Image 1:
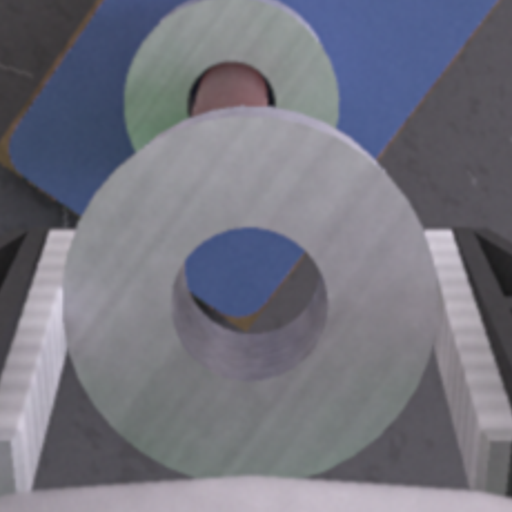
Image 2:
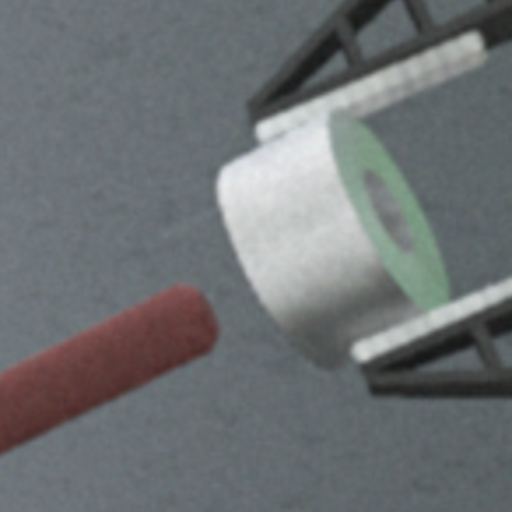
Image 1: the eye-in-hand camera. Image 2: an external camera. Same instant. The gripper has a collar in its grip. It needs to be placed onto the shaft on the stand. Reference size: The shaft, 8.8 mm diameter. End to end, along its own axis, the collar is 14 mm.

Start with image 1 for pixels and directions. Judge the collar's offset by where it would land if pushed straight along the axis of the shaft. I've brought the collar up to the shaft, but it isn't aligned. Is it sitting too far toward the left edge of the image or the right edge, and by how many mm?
The right edge, 2.5 mm

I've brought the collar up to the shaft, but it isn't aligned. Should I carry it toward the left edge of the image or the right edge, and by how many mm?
The left edge, 2.5 mm

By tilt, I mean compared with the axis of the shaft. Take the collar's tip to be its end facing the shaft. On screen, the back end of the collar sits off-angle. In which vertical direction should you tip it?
Down

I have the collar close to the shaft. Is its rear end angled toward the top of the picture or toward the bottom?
Top

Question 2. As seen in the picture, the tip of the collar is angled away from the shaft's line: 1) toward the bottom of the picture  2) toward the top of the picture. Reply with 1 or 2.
1

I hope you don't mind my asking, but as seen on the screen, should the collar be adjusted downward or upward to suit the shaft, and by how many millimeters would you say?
Upward, 5.2 mm
